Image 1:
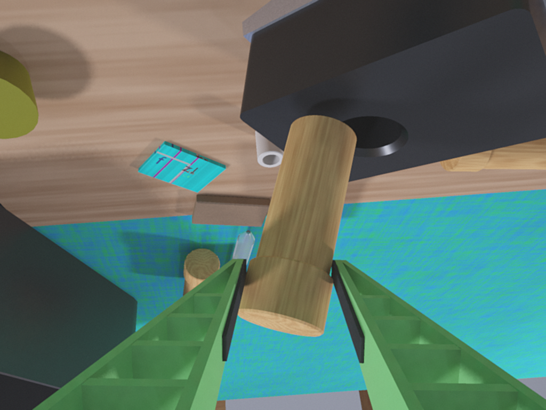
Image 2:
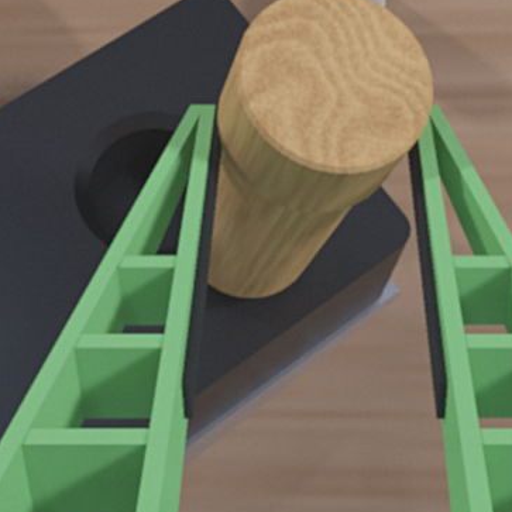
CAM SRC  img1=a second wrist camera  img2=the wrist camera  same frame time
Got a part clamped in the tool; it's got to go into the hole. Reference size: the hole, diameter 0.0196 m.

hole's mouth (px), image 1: (368,138)
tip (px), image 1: (322,135)
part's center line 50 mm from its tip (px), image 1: (282,310)
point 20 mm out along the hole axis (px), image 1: (366,198)
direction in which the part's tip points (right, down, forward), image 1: [0.24, -0.89, 0.38]
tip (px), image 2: (248,233)
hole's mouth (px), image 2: (153,182)
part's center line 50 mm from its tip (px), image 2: (329,89)
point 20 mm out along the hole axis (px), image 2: (148,129)
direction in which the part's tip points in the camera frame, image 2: [-0.22, 0.40, 0.89]
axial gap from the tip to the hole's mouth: 6 mm
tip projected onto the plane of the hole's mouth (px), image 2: (246,247)
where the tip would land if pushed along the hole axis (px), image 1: (324,116)
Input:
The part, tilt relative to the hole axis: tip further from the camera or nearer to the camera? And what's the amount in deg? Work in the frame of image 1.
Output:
further, 1°
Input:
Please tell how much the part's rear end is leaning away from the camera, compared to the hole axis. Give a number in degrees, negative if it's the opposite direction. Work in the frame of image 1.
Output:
-1
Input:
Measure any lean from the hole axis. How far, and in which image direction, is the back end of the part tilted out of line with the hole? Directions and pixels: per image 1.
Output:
8° to the left
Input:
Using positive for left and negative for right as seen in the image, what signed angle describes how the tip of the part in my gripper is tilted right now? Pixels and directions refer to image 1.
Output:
-8°
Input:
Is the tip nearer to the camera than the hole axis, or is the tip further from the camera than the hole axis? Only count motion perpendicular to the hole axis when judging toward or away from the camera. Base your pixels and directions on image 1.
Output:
nearer
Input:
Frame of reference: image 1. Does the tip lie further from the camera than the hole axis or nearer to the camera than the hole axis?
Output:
nearer
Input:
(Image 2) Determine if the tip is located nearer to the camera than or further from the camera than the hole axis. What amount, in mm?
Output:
nearer, 10 mm
